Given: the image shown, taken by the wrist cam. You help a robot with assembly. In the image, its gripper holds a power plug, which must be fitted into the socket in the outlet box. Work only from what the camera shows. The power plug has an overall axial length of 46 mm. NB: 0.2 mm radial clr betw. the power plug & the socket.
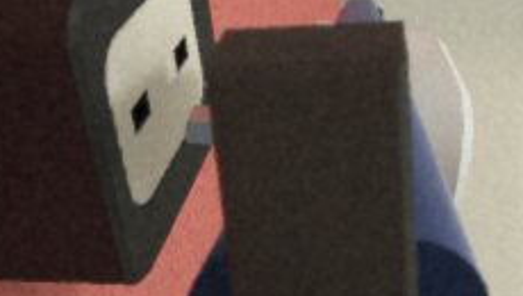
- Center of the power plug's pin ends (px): (197, 96)
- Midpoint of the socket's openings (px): (162, 80)
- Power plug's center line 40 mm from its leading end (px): (413, 115)
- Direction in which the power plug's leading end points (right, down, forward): [-0.99, -0.10, -0.10]
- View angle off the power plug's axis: 84°
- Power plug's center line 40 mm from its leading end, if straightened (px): (417, 97)
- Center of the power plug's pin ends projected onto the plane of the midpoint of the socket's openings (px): (152, 96)
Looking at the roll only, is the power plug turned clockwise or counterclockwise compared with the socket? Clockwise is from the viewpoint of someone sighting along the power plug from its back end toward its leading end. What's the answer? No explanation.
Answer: Clockwise
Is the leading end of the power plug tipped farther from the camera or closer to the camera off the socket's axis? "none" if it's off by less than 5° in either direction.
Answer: Closer
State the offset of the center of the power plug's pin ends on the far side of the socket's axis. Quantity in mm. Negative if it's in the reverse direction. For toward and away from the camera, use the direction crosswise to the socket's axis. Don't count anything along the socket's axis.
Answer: -4.7
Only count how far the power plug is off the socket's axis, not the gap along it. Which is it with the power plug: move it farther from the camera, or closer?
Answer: Move it farther from the camera, 4.7 mm.
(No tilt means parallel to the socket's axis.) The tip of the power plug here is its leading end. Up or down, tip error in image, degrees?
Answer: Up 5°
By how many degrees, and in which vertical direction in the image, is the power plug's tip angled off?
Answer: 5° up
